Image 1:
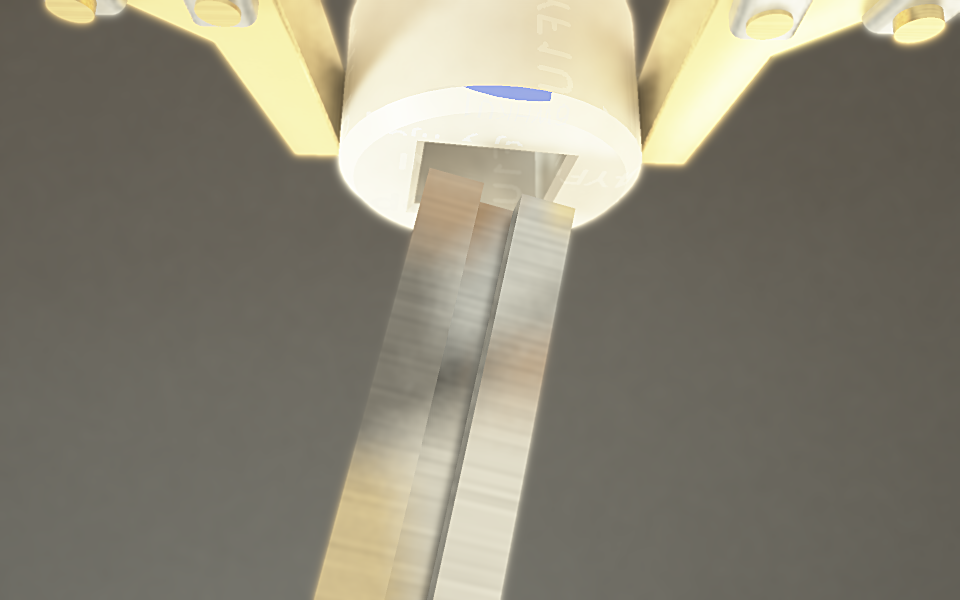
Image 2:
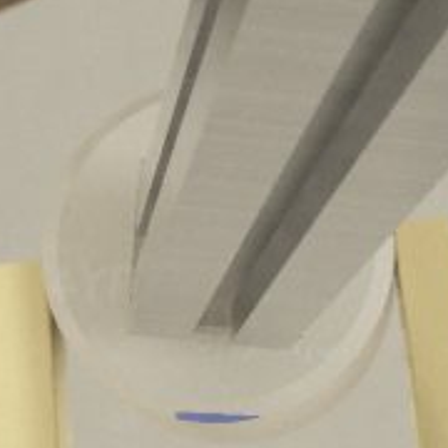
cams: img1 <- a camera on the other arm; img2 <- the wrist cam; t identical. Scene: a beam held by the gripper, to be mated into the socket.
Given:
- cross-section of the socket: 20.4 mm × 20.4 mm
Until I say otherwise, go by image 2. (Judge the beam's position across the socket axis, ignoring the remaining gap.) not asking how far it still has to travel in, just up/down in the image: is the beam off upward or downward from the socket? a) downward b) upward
a

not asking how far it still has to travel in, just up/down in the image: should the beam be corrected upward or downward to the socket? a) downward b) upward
b

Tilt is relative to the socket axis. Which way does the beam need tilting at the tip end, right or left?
Right

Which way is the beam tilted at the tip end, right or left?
Left

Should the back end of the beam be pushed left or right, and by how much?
Left, 12°
